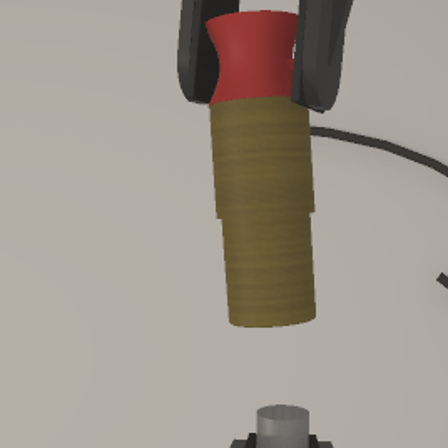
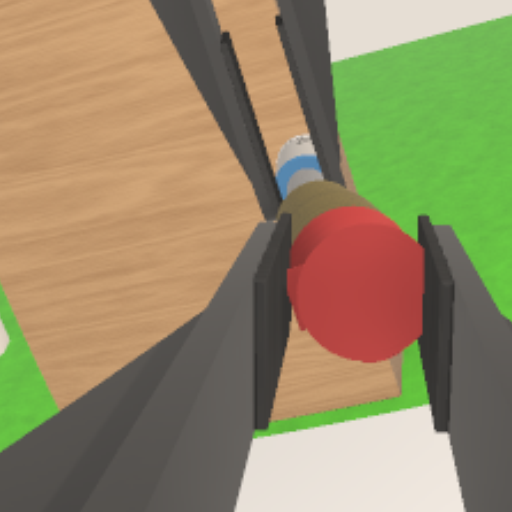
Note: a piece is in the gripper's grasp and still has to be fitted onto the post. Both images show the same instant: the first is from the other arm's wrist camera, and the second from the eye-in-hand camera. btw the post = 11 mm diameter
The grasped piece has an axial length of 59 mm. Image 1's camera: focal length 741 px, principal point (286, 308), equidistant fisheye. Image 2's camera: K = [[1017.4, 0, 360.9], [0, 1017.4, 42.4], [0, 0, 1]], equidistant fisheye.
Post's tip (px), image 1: (283, 412)
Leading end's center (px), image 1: (272, 319)
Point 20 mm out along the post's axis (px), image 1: (285, 317)
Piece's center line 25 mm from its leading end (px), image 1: (264, 192)
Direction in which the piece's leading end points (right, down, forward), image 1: [0.06, 0.99, 0.15]
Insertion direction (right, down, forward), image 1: [-0.02, 0.99, 0.16]
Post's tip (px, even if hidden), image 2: (311, 224)
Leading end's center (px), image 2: (320, 224)
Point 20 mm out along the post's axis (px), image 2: (312, 242)
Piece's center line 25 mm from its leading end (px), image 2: (336, 248)
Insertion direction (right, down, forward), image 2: [-0.06, 0.00, 1.00]
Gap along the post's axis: 20.0 mm
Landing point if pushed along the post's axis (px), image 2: (318, 207)
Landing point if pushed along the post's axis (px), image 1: (270, 416)

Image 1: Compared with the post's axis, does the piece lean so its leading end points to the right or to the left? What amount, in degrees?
Right, 5 degrees

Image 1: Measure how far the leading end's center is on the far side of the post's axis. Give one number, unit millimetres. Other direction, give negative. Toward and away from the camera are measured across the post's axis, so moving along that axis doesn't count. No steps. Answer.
-3.1
